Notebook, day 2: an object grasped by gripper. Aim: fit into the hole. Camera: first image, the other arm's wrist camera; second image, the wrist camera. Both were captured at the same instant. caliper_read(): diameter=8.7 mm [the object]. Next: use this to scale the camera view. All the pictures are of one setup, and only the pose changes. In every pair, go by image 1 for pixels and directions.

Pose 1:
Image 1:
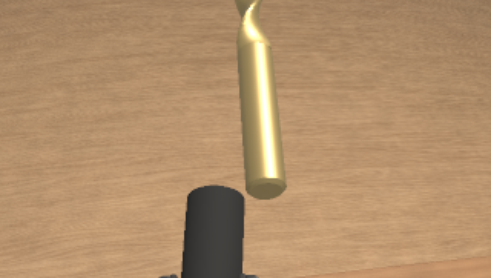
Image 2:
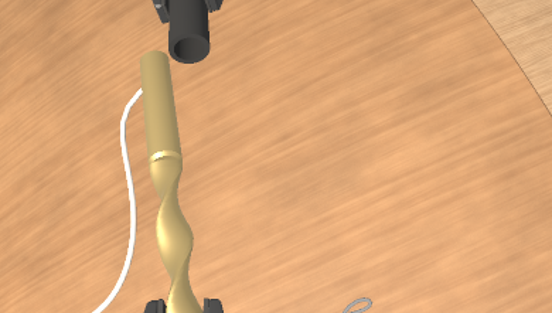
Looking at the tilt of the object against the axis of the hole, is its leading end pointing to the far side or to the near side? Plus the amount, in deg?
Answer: 0.8 degrees to the near side

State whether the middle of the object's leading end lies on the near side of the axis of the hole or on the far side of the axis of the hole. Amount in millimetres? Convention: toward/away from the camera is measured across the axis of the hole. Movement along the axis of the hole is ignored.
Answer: 1.6 mm to the near side
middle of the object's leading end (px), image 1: (266, 191)

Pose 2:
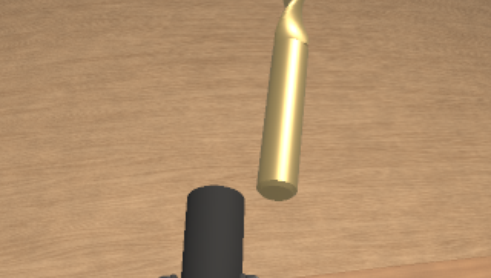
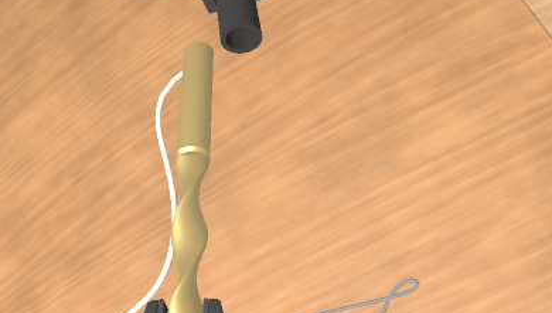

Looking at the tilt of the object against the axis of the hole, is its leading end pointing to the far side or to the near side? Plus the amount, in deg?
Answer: 2.5 degrees to the far side

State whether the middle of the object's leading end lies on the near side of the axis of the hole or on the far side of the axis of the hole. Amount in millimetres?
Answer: 2.0 mm to the near side
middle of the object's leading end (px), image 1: (276, 193)

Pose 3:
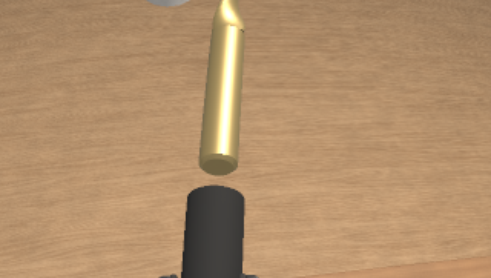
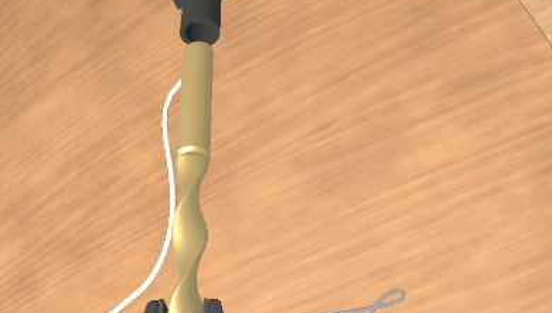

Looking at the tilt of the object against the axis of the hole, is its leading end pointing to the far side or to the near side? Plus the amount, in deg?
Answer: 0.0 degrees

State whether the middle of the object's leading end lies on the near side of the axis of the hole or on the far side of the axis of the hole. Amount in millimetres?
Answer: 0.0 mm
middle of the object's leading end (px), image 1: (218, 167)

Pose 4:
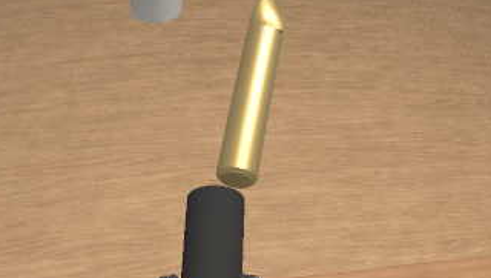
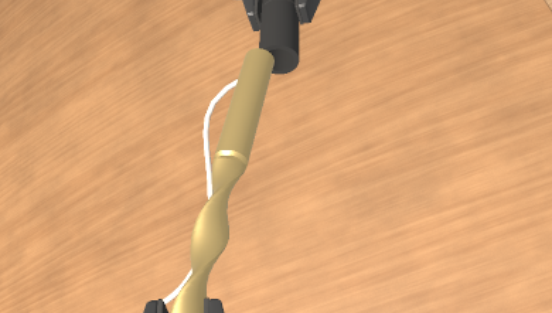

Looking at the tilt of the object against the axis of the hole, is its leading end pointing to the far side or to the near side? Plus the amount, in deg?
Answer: 3.9 degrees to the far side

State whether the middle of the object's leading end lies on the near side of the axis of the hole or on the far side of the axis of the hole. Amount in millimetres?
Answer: 4.6 mm to the near side
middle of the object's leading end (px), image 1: (235, 180)

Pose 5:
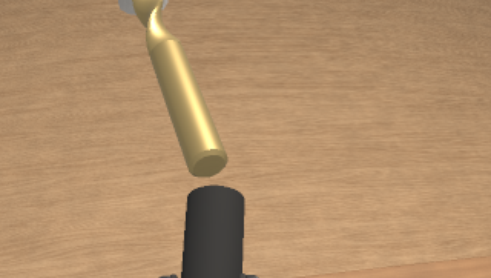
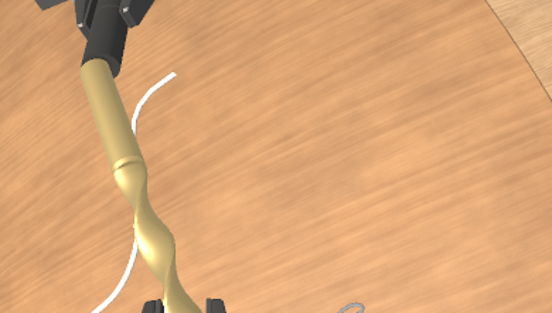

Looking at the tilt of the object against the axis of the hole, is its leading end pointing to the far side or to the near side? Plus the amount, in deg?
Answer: 9.6 degrees to the near side

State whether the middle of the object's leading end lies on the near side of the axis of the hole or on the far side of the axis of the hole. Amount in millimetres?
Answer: 4.6 mm to the near side
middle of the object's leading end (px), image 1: (209, 166)
